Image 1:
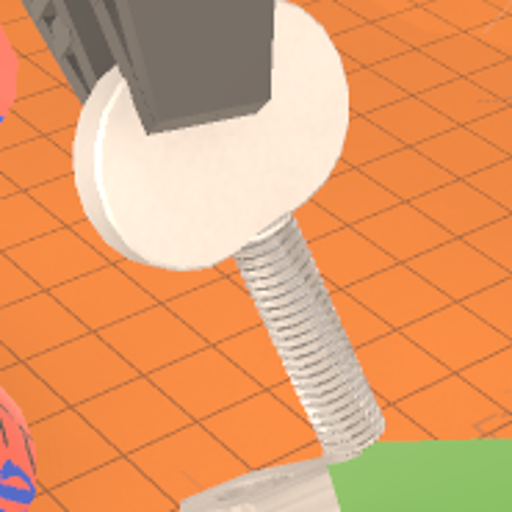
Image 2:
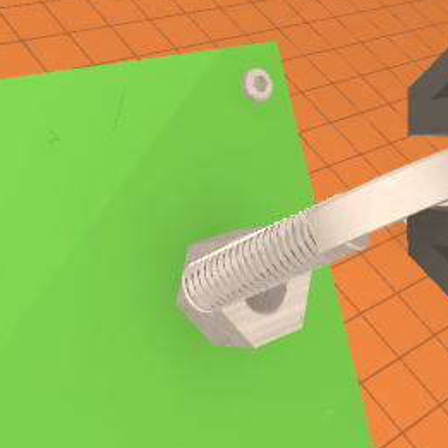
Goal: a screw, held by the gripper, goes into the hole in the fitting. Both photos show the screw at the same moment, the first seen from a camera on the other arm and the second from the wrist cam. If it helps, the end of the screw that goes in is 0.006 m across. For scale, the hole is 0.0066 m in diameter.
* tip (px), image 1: [354, 436]
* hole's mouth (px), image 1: [252, 486]
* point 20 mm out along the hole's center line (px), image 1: [181, 258]
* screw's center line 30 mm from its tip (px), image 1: [213, 126]
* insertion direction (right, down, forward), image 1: [0.30, 0.94, 0.14]
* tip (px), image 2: [200, 288]
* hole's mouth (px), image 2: [266, 285]
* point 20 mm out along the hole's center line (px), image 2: [387, 281]
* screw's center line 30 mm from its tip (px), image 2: [427, 186]
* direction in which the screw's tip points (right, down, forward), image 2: [-0.74, 0.37, 0.56]
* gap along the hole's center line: 1 mm
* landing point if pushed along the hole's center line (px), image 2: [195, 288]
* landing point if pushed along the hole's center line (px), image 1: [358, 448]

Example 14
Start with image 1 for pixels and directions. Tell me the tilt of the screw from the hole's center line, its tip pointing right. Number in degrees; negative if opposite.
7

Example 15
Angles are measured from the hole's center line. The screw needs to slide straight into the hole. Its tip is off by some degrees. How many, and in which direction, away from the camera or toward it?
19 degrees, away from the camera.

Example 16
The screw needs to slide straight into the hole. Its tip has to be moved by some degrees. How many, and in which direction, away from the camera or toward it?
19 degrees, toward the camera.

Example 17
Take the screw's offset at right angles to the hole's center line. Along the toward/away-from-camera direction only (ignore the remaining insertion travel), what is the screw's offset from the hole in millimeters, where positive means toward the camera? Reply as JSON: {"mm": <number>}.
{"mm": -3}

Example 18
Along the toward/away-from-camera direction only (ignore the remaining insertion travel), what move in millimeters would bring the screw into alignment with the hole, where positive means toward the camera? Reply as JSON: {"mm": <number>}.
{"mm": 3}

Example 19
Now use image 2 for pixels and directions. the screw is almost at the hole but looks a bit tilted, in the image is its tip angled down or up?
its tip is angled down.

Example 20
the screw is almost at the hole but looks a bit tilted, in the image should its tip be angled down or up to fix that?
its tip should be angled up.
